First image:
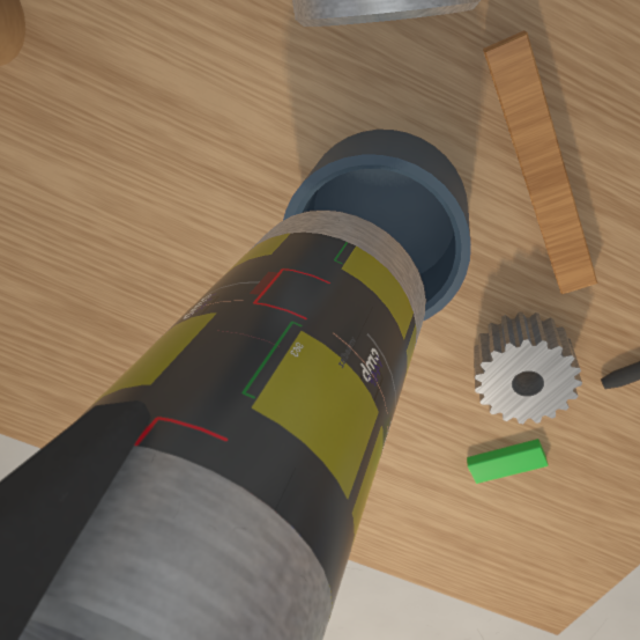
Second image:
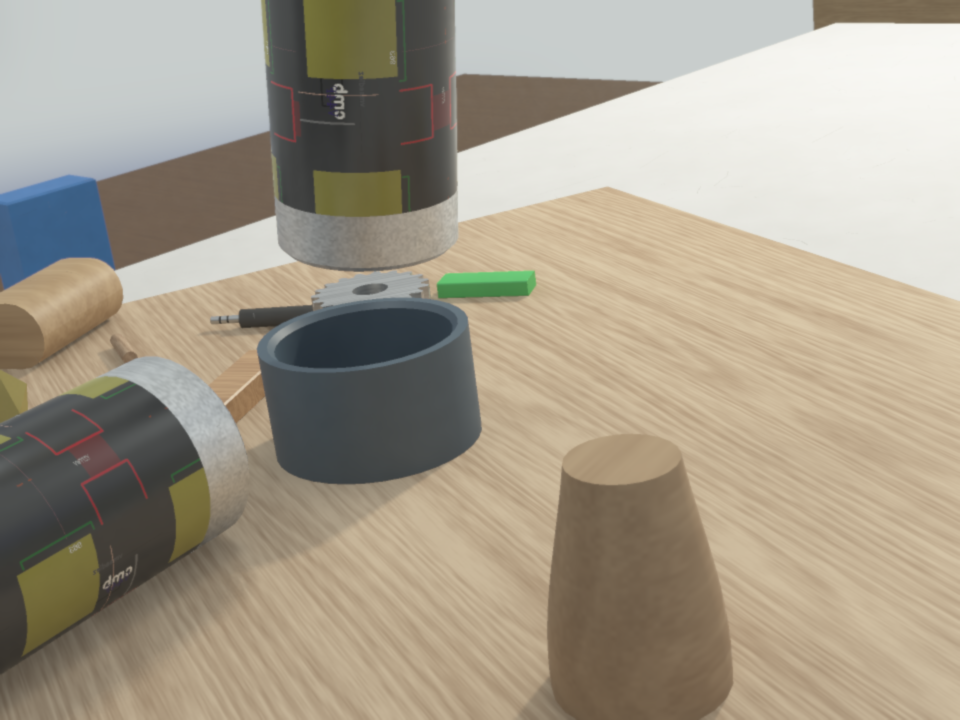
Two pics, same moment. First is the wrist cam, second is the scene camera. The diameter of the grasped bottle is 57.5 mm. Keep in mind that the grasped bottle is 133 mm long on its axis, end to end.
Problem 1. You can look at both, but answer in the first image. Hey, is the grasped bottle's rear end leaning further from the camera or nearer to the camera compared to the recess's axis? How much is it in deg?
Further, 3.5°
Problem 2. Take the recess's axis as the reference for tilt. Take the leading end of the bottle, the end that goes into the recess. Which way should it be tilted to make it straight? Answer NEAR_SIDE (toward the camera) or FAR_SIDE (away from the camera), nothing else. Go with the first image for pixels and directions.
FAR_SIDE
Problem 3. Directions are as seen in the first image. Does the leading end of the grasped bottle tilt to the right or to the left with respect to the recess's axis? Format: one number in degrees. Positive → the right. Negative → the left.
6.3
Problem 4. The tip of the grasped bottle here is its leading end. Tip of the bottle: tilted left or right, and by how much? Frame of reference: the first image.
Right by 6.3°
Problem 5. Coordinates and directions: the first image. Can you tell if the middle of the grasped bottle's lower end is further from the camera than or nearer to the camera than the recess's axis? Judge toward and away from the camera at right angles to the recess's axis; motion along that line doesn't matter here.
Further
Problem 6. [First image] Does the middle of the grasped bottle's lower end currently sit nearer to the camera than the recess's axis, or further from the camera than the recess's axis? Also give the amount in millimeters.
Further, 3.6 mm
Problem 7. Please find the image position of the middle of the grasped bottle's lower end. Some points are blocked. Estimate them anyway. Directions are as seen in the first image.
(338, 293)
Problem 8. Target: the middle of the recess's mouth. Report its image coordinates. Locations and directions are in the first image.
(375, 250)
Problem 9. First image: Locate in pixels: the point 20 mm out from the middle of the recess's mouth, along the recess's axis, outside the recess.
(367, 274)
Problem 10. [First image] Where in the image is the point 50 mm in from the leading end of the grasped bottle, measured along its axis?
(277, 393)
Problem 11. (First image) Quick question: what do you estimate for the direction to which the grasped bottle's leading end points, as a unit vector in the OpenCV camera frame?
[0.20, -0.51, 0.84]
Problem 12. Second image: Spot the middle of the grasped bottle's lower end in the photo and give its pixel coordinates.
(368, 242)
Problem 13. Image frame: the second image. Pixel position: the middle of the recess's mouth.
(362, 332)
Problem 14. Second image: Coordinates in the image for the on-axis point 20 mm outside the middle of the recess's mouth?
(353, 275)
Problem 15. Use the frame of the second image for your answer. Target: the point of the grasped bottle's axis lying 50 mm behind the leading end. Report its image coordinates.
(362, 87)
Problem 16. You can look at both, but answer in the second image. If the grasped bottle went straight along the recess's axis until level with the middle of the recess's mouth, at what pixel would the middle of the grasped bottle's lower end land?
(382, 334)
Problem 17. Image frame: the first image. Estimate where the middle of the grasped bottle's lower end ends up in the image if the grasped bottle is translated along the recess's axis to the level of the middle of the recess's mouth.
(353, 252)
